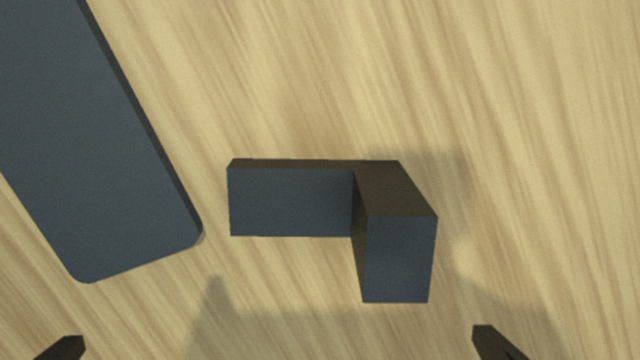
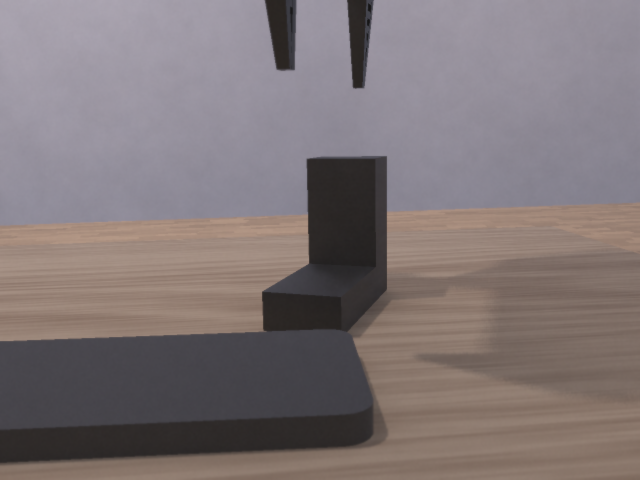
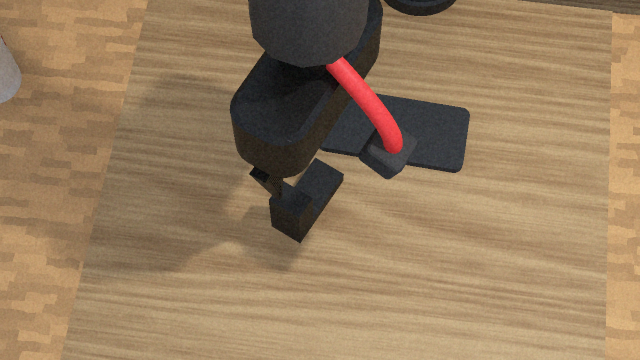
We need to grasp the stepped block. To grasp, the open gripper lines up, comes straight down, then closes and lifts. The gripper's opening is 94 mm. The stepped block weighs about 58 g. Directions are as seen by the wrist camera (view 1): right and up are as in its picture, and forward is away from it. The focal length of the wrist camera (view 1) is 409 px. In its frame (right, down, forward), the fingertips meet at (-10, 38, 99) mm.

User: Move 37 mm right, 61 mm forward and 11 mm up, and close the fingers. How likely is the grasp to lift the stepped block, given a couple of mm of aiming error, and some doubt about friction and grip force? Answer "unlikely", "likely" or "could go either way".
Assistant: likely

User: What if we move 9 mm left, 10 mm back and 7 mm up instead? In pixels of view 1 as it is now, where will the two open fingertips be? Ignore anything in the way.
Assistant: (18, 327) and (447, 316)
